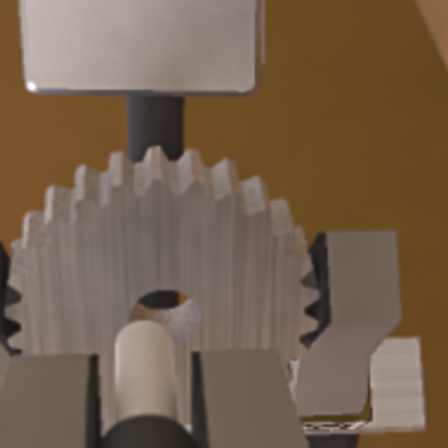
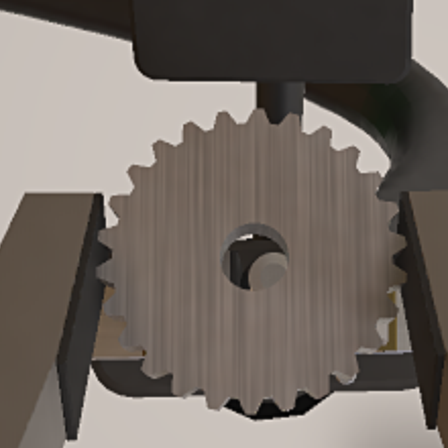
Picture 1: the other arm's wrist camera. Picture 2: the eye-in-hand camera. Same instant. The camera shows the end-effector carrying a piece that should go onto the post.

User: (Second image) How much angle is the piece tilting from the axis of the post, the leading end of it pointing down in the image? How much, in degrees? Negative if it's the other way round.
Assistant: 4
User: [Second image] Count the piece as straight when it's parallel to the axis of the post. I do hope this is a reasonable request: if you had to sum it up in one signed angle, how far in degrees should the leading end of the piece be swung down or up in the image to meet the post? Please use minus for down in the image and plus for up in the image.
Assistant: +4°
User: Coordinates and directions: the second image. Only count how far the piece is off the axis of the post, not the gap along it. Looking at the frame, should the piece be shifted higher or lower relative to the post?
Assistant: Lower
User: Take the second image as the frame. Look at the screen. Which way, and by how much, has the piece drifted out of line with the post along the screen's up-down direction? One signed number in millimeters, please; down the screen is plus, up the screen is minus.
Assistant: -1.1 mm
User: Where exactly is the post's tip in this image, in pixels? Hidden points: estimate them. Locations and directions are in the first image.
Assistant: (144, 338)
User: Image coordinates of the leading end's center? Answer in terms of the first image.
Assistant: (164, 318)
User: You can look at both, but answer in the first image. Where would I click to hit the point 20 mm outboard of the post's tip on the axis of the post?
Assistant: (141, 252)
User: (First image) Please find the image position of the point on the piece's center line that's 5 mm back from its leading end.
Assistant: (162, 293)
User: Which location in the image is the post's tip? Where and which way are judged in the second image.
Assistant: (273, 276)
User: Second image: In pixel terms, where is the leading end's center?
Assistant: (254, 266)
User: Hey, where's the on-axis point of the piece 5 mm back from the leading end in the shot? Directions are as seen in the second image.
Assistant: (254, 259)
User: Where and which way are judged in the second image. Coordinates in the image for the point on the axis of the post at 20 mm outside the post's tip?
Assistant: (275, 263)
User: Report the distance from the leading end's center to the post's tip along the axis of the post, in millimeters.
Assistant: 2.1
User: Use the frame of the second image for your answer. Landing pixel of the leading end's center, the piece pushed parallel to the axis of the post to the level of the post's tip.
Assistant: (254, 267)
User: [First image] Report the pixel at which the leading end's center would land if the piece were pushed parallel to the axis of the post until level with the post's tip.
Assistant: (165, 328)
